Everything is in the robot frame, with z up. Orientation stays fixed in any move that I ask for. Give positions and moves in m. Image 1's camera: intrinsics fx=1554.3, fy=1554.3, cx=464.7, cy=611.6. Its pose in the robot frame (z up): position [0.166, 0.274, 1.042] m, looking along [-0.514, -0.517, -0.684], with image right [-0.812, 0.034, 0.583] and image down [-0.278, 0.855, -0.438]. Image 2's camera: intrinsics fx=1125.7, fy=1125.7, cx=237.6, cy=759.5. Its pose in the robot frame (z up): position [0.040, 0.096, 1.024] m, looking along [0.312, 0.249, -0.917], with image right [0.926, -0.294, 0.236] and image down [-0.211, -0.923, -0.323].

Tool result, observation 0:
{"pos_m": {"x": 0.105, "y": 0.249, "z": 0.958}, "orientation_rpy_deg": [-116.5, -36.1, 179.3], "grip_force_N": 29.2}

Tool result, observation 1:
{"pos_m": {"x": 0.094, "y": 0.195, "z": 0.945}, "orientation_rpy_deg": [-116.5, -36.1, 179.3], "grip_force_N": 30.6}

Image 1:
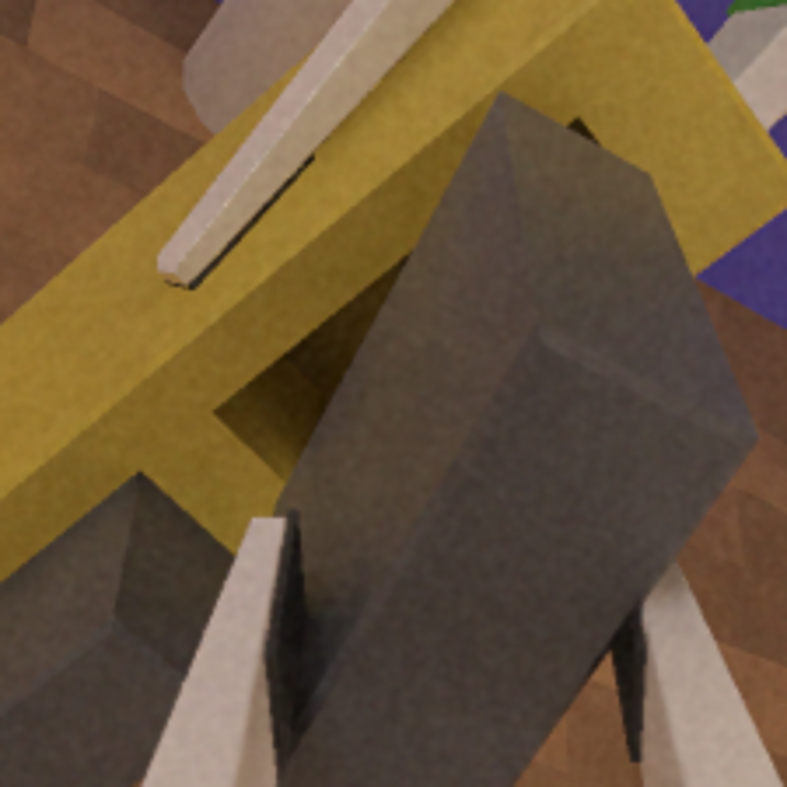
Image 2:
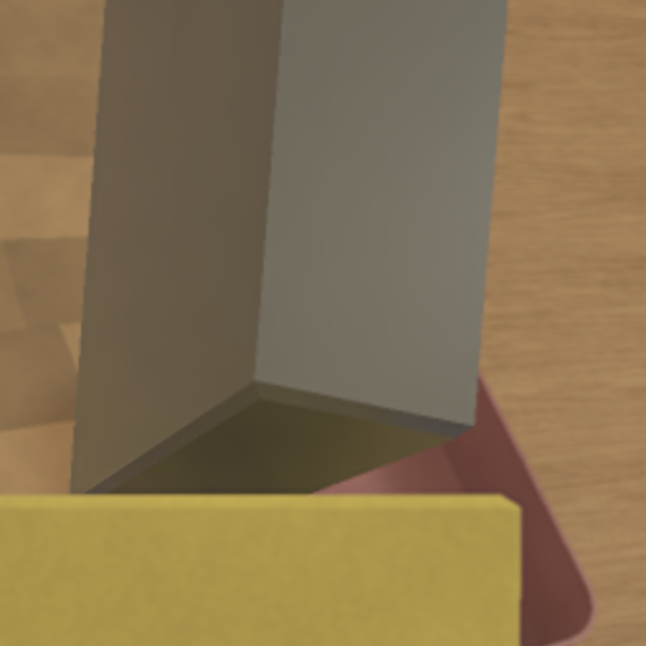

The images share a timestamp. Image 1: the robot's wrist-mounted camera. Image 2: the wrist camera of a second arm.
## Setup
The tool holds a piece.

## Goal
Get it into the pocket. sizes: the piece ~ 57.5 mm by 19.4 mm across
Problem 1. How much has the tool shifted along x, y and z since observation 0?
{"x": -0.011, "y": -0.054, "z": -0.013}

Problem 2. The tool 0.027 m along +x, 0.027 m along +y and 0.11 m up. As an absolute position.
{"x": 0.121, "y": 0.222, "z": 1.055}
